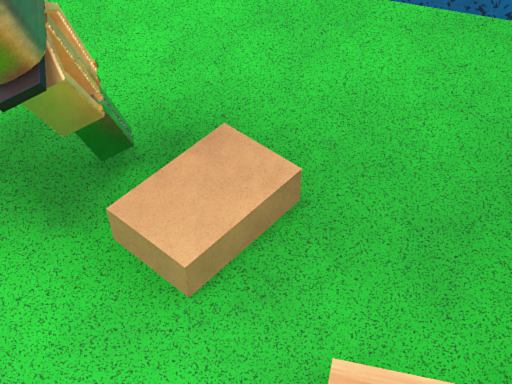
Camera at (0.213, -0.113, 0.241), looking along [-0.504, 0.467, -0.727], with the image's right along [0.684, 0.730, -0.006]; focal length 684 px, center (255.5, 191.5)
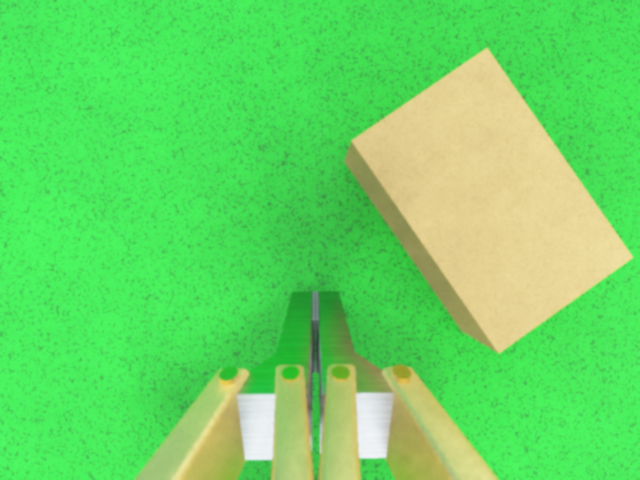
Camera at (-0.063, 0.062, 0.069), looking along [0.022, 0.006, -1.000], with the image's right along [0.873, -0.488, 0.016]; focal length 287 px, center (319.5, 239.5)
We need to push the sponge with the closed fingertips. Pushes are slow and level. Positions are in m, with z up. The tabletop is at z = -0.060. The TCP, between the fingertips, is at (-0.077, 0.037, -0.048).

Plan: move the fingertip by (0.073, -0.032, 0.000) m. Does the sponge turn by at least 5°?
Yes

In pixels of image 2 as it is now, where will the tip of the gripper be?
(508, 295)
